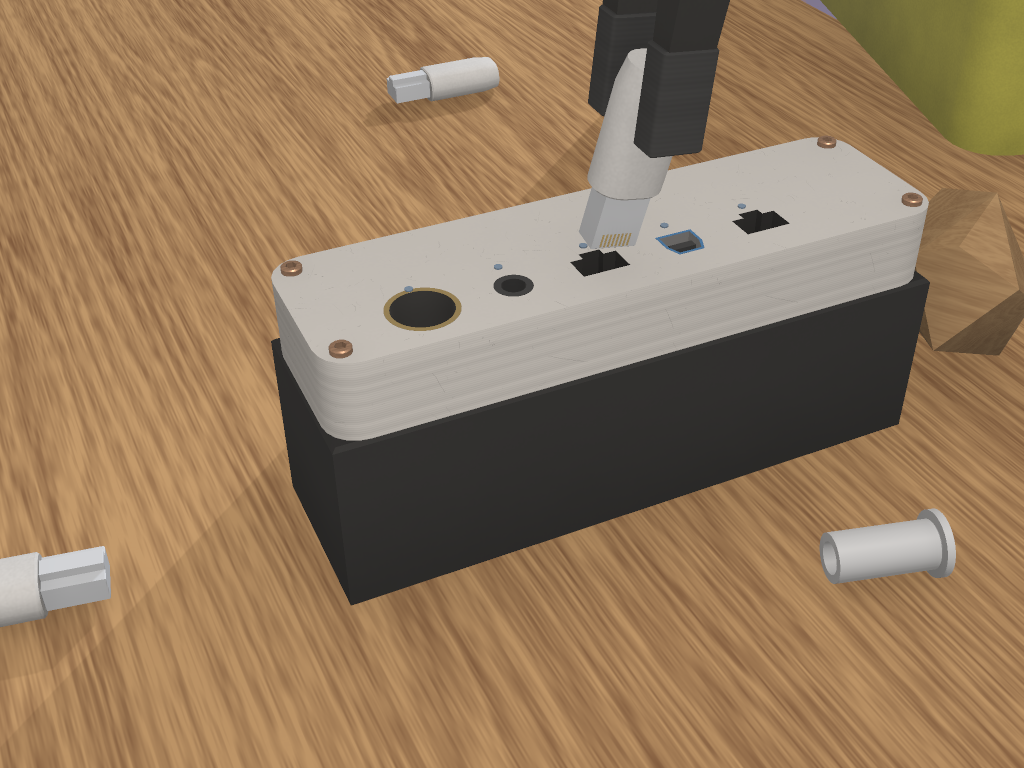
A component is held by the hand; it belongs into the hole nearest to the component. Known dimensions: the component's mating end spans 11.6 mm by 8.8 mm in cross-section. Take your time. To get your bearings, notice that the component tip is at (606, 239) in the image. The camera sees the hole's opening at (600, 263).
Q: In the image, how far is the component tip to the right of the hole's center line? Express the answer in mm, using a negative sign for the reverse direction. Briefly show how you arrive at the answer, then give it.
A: Lower end at (606, 239), hole at (600, 263)
Gap along the axis ≈ 6.5 mm
Pushed straight in, it lands at (605, 263)
Its miss has a component of 5.5 px right
Scale that way ≈ 4.3 px/mm
Offset = 5.5 / 4.3 = 1.3 mm
=> +1.3
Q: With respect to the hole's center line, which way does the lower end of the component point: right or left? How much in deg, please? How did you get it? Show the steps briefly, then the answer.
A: Lower end at (606, 239)
20 mm back along its center line: (629, 165)
If it were straight, that would be at (609, 160)
The difference has a component of 20.0 px right
At about 4.56 px/mm, that's 20.0 / 4.56 = 4.4 mm
Its top leans asin(4.4 / 20) = 13° that way, so its lower end points left
=> left, 13°
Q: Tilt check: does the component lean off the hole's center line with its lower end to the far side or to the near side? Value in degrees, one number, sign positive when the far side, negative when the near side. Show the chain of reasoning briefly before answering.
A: If it were straight, the component would be seen about 60° from end-on
It's seen about 57° from end-on
Its top leans 60 - 57 = 3° to the near side, so its lower end points to the far side
=> +3
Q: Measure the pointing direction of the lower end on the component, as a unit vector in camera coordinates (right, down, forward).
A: [-0.21, 0.74, 0.64]
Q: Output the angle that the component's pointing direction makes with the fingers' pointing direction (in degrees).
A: 10°
